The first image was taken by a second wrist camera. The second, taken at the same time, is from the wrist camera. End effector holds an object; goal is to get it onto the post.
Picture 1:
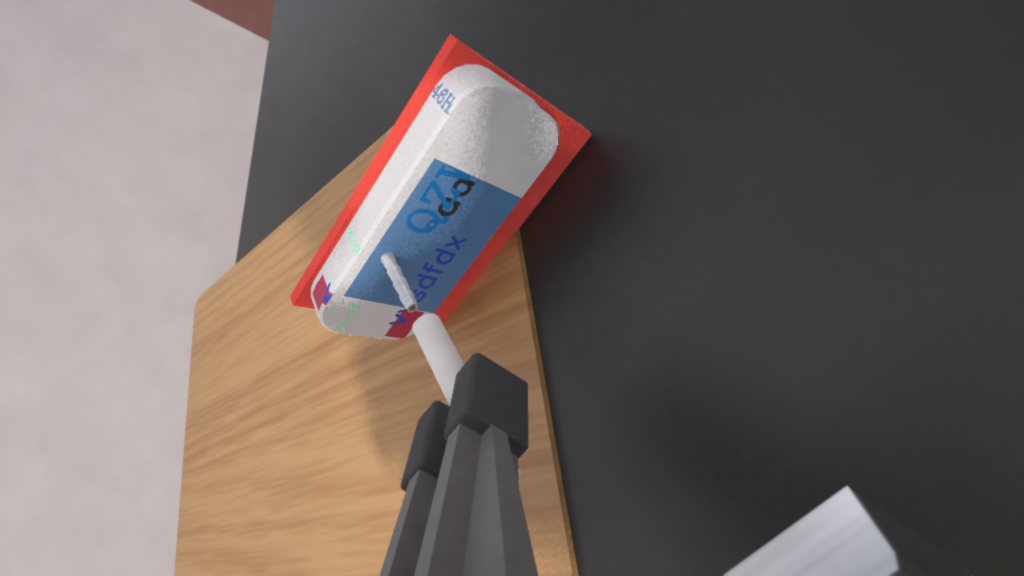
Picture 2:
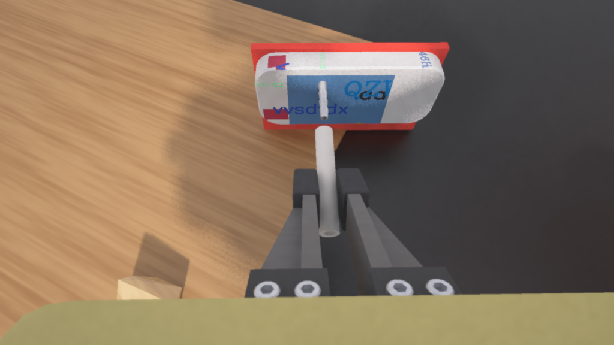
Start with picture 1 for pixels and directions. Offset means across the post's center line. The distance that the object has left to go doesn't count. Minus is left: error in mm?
1.3 mm
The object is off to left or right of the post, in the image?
Right
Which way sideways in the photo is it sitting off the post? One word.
right
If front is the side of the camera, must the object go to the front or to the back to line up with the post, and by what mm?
To the front, 2.1 mm.
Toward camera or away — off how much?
2.1 mm away from the camera.
